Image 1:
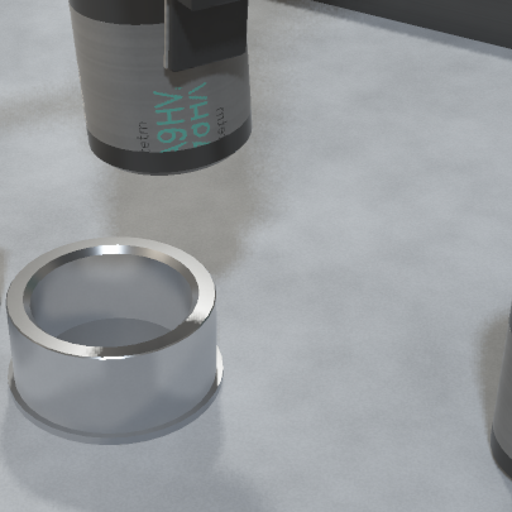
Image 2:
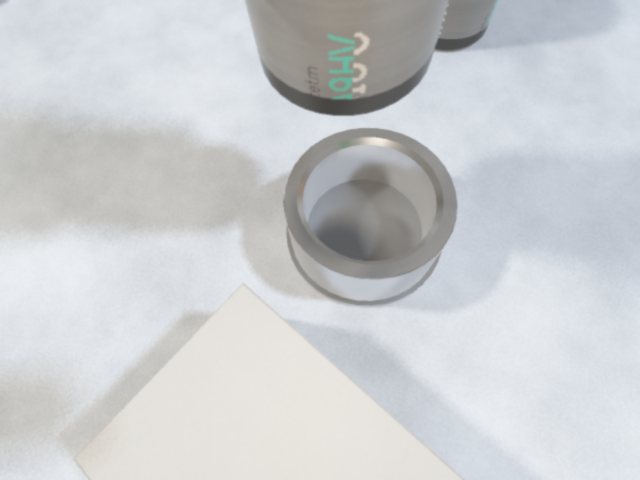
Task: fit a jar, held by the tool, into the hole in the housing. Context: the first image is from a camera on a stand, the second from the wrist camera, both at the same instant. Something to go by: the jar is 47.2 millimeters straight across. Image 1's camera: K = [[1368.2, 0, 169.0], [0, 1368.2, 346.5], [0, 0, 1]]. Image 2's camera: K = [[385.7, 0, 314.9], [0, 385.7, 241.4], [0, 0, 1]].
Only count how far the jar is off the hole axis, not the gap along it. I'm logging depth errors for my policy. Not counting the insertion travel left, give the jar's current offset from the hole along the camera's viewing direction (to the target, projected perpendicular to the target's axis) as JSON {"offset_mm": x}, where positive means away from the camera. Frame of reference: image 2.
{"offset_mm": 18.7}
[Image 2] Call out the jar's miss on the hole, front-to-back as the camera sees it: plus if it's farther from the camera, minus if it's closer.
+18.7 mm
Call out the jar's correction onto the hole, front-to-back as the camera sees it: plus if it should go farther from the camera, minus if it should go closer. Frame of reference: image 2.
-18.7 mm
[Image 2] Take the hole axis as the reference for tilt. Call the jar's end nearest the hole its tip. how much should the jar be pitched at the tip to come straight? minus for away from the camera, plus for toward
+4°
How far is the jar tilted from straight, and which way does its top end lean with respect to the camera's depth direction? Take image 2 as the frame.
4 degrees, top end toward the camera
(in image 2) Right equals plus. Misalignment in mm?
-11.9 mm
